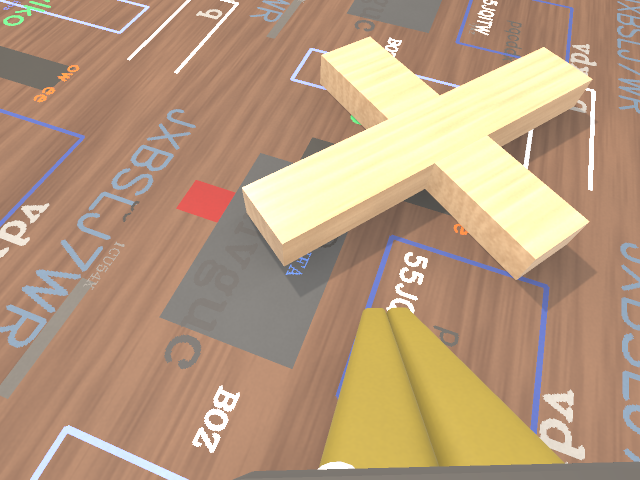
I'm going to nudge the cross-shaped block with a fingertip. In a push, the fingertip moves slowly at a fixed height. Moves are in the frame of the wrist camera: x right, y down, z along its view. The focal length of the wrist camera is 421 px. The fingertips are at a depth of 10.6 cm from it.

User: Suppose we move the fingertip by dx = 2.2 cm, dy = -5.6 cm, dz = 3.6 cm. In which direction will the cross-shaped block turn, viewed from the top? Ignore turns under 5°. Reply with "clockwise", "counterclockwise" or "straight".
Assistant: straight
